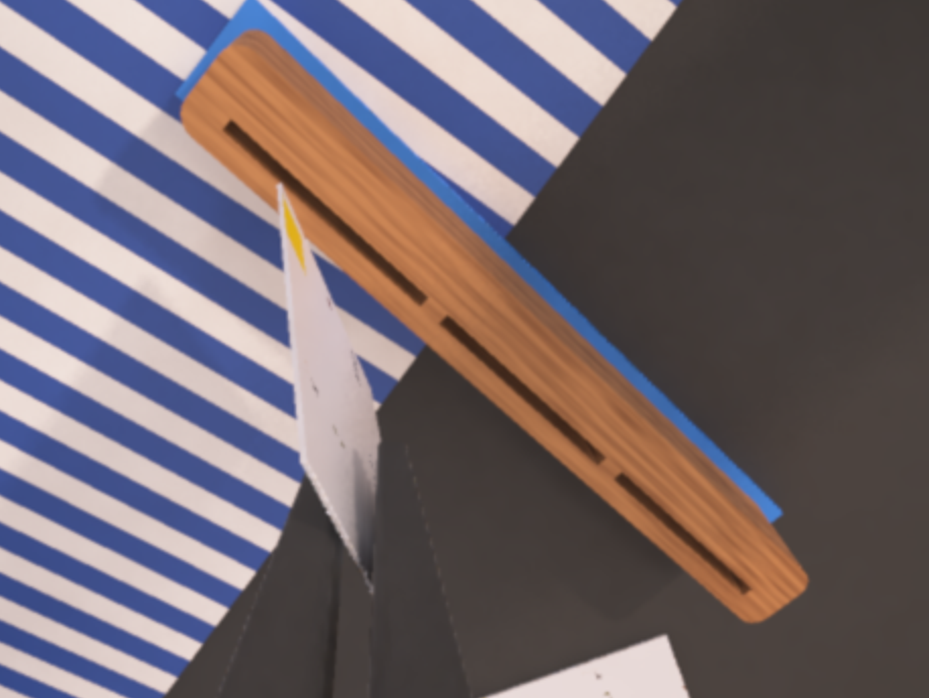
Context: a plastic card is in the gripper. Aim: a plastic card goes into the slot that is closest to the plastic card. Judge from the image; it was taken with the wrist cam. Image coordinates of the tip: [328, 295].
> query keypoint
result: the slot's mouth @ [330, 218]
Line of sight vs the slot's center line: 15 deg
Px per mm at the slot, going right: 4.7
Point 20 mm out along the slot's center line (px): [328, 244]
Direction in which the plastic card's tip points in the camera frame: [-0.13, -0.67, 0.73]
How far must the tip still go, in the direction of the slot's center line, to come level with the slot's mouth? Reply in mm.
Hard to tell from nearly end-on: probably 0 to 22 mm. A look from the side would help.
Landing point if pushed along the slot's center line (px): [328, 284]
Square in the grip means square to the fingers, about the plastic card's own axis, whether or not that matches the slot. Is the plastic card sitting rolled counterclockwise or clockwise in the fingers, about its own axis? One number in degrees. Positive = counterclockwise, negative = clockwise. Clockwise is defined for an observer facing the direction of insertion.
18
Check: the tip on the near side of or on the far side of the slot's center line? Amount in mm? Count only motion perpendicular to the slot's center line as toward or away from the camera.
14.7 mm to the far side
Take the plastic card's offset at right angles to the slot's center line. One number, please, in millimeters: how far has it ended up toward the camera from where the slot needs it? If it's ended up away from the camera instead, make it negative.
-14.7 mm
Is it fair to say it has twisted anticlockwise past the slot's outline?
No
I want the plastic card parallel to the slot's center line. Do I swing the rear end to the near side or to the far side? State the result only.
Near side
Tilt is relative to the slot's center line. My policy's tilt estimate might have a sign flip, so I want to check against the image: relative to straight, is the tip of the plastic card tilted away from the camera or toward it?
The tip is tilted toward the camera.
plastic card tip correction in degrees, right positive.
6
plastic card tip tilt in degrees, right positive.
-6
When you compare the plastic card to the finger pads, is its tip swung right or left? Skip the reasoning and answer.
Left
